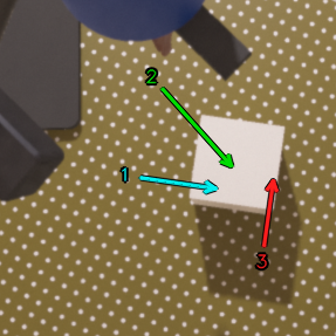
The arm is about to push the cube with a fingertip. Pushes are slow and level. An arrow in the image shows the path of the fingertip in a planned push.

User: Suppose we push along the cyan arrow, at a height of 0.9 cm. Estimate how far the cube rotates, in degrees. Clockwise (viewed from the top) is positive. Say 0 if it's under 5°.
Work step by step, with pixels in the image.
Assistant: The push goes from [141, 177] to [215, 188].
In the image, it goes mostly right.
The center of mass is at [237, 167].
The push's line passes below the center of mass.
Pushing right, below the center of mass, turns it counterclockwise.
Answer: -22
